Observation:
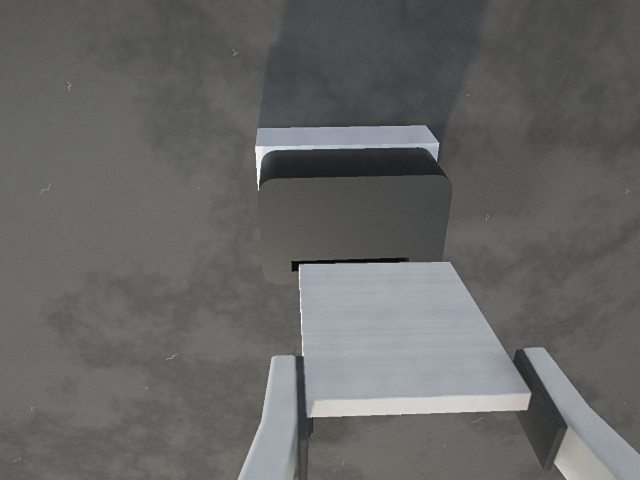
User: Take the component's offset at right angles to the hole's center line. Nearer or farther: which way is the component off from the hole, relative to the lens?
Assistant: Nearer
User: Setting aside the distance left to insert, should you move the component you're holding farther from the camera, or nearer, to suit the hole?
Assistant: Farther
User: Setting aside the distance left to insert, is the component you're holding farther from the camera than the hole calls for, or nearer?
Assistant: Nearer
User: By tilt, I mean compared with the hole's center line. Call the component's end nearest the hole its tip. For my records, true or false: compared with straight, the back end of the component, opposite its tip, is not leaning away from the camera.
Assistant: True
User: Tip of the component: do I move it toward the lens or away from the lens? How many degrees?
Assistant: Toward the lens, 5°
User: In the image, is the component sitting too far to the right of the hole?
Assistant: Yes
